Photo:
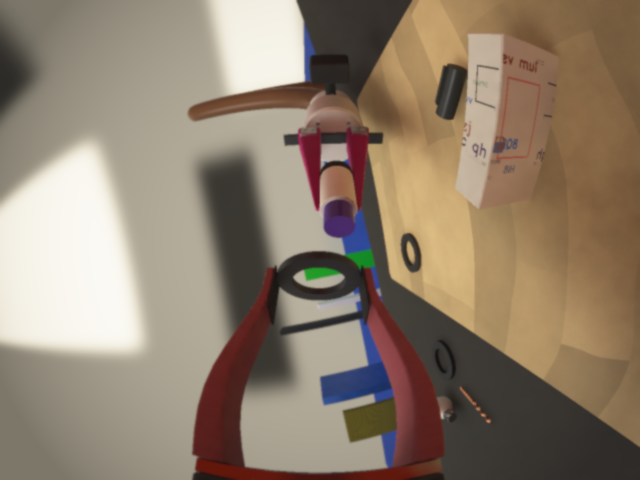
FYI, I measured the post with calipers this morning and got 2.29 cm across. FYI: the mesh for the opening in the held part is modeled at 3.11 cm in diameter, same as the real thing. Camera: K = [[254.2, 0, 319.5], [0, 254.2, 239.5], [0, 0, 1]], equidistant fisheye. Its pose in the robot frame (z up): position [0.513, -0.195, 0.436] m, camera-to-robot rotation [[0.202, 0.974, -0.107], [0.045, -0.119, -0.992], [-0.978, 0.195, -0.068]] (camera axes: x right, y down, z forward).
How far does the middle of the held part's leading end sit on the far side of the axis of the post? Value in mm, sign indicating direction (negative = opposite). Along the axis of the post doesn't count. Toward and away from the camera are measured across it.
-6
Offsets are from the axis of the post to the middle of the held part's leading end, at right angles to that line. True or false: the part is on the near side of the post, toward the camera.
True
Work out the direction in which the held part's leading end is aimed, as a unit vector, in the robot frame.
[-0.82, -0.54, -0.19]
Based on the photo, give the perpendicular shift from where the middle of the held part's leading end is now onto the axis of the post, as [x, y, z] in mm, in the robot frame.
[5.9, -3.7, -13.3]
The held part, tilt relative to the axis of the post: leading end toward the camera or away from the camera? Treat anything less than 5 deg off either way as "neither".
neither
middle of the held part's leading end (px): (318, 275)
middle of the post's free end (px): (339, 227)
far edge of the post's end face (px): (339, 237)
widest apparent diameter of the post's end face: 32 px
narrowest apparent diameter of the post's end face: 22 px
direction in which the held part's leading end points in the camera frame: [0.00, -0.77, 0.64]
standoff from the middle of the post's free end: 44 mm
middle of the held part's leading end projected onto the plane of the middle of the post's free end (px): (319, 221)
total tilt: 1 deg
